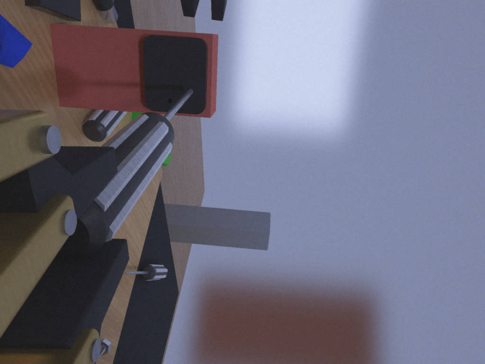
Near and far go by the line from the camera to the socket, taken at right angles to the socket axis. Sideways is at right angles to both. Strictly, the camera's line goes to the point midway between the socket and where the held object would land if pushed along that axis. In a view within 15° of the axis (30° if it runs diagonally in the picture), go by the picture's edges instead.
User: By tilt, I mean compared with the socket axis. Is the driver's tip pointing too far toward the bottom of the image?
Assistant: No
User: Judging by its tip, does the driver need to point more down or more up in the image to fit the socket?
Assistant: down
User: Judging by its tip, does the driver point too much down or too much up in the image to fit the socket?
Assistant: up
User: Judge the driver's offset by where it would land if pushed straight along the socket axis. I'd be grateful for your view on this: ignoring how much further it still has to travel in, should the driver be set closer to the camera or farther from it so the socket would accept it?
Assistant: farther
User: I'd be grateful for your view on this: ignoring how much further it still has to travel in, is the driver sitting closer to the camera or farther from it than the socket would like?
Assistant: closer
